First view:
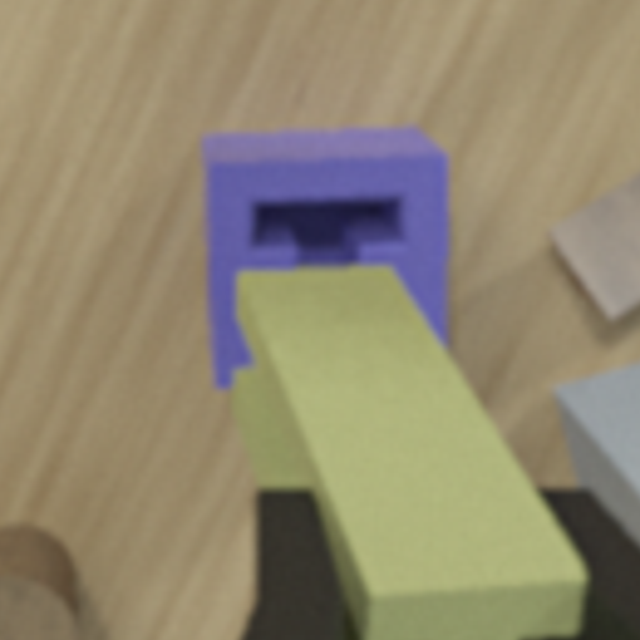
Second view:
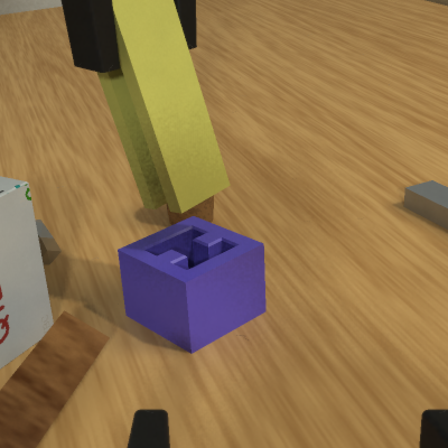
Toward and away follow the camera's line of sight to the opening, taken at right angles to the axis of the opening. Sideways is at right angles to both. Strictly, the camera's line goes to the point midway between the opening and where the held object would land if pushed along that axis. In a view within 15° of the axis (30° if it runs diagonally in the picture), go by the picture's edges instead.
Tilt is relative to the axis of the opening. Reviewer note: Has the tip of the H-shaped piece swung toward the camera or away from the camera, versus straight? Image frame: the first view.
The tip has swung 13.8° toward the camera.
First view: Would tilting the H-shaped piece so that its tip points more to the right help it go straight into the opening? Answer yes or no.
yes
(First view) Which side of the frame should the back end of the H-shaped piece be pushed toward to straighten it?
Left
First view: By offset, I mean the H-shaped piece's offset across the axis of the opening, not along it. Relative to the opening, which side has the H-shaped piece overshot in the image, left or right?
Left
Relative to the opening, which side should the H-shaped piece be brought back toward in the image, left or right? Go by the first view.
Right
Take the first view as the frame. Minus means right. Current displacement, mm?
7 mm
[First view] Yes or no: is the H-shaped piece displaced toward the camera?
No
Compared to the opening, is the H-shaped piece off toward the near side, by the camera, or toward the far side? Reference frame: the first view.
Toward the far side, 4 mm.
